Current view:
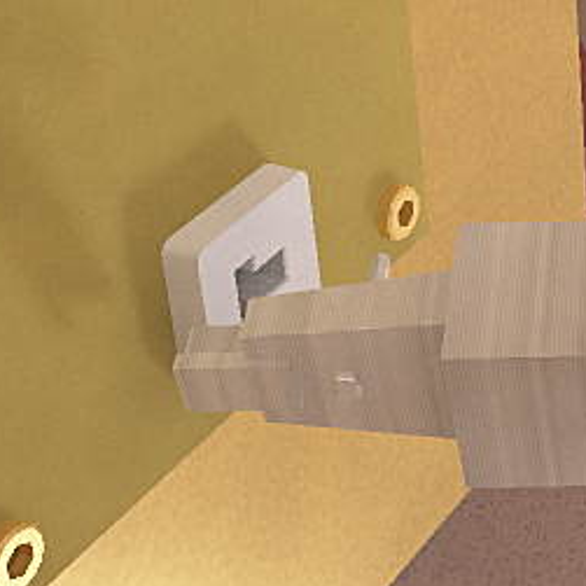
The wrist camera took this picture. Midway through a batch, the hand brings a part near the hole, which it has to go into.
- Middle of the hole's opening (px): x=263, y=283
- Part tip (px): x=186, y=362
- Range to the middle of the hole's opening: 14.1 cm
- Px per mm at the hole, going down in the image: 14.3
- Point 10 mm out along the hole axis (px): x=381, y=315
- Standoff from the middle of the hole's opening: 1.1 mm
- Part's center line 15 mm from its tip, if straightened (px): x=374, y=418
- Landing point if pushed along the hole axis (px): x=173, y=359
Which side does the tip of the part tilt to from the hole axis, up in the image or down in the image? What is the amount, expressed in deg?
16.5° down
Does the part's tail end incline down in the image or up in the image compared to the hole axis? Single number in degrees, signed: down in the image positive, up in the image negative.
-16.5
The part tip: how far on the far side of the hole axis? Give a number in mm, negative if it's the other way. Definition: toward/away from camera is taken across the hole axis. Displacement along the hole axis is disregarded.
-7.4
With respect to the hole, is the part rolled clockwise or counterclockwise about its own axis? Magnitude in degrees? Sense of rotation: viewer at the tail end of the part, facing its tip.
16.0° counterclockwise
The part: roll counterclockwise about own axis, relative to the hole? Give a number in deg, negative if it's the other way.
16.0
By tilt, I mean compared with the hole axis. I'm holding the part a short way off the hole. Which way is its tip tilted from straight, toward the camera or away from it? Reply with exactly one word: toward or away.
toward
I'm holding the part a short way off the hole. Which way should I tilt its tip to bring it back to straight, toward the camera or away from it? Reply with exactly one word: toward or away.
away
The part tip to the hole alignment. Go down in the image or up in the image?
Up
